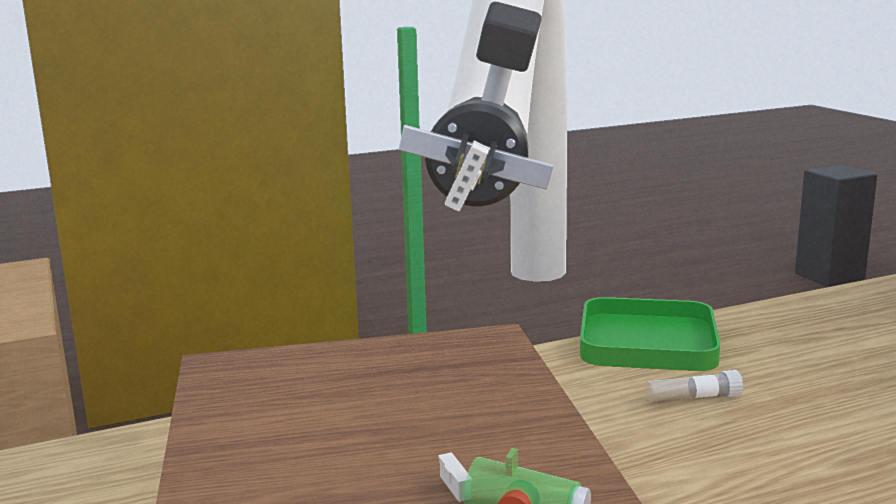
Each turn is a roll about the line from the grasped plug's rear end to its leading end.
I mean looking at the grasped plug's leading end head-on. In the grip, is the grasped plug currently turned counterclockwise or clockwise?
clockwise
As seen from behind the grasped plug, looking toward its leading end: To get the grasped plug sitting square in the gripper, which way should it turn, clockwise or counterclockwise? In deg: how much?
10.6 deg clockwise
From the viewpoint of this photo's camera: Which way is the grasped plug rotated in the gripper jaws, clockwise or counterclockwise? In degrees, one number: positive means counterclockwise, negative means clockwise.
-10.6
